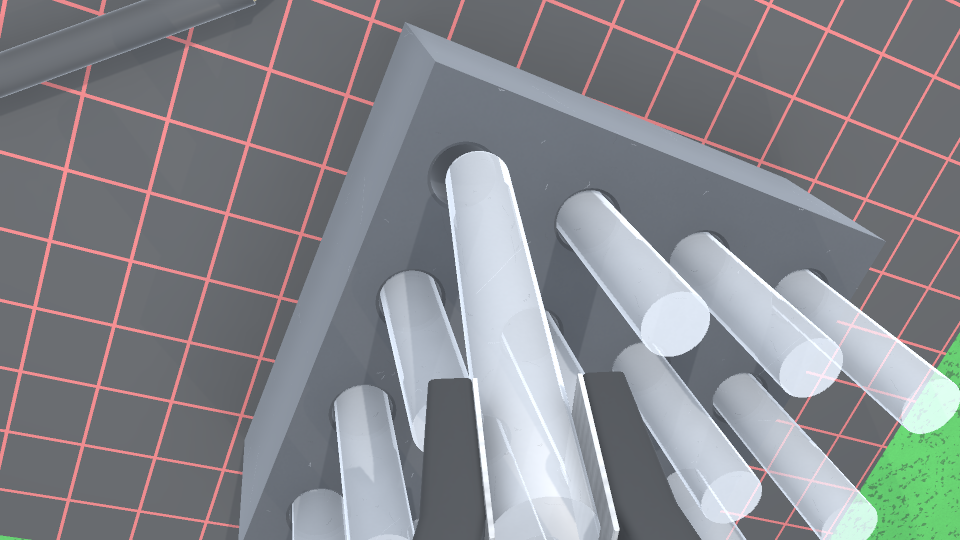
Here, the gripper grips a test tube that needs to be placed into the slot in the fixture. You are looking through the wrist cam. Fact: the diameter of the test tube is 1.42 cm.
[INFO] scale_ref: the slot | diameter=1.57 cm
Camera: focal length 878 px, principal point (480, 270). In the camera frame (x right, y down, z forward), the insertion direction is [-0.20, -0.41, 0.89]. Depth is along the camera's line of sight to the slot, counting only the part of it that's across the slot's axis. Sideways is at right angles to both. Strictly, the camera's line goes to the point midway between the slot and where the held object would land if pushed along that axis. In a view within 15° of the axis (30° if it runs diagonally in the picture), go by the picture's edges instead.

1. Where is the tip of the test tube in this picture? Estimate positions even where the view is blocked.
(477, 178)

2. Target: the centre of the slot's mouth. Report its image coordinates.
(464, 177)

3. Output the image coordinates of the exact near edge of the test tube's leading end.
(463, 155)

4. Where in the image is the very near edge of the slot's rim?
(447, 150)

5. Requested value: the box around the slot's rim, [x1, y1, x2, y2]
[431, 145, 496, 208]

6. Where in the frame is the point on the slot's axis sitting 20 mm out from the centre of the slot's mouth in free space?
(481, 207)

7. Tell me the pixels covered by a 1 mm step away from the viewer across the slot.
4.0

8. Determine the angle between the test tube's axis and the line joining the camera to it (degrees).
27

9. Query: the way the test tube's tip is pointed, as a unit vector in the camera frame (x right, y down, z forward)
[-0.09, -0.54, 0.84]

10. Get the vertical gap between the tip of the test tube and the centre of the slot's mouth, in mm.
13

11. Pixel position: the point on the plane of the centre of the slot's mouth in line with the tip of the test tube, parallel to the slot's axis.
(466, 161)

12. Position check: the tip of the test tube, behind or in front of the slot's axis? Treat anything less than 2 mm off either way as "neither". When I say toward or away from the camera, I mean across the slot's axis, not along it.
in front

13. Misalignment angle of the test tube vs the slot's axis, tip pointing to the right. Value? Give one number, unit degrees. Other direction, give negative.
9

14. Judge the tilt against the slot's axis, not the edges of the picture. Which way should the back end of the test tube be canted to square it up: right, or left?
It should be canted right.

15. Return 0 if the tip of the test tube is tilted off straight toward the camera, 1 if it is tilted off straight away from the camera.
0

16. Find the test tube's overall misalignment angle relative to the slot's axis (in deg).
10
